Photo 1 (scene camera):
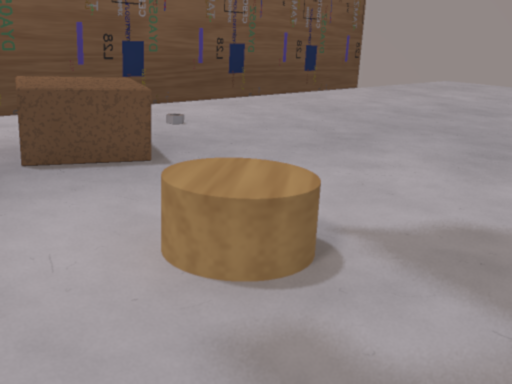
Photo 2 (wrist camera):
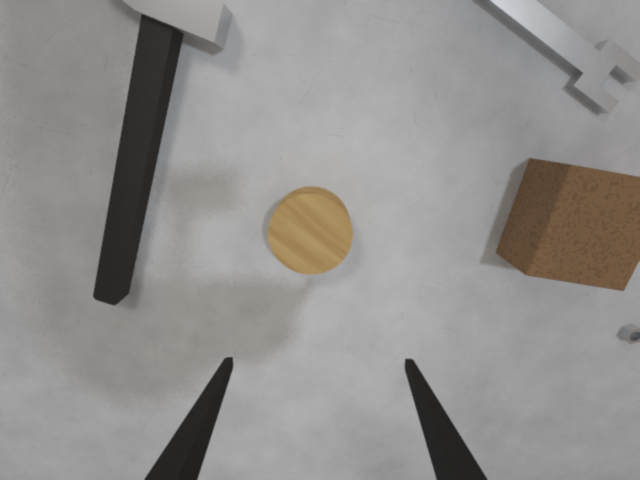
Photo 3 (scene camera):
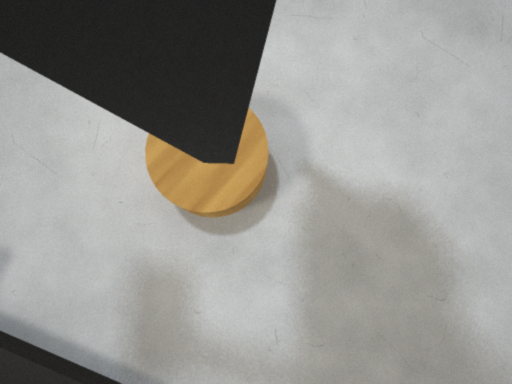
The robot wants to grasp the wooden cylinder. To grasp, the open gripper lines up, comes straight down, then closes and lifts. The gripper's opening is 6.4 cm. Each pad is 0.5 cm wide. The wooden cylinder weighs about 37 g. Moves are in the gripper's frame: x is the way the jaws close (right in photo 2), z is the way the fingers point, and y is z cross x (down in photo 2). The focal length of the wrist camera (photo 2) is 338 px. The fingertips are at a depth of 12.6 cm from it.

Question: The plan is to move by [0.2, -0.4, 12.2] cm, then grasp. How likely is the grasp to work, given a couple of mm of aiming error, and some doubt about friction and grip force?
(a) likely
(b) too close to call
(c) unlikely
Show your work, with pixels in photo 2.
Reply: Open fingertips: [279, 242] and [369, 243]
Their height above the table: 0.6 cm
Way in: a finger hits the wooden cylinder at [275, 256].
Answer: c

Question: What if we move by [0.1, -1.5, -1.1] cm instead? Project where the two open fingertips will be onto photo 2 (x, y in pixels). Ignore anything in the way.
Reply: [224, 344] and [419, 346]

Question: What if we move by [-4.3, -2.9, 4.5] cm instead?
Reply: [160, 246] and [295, 247]
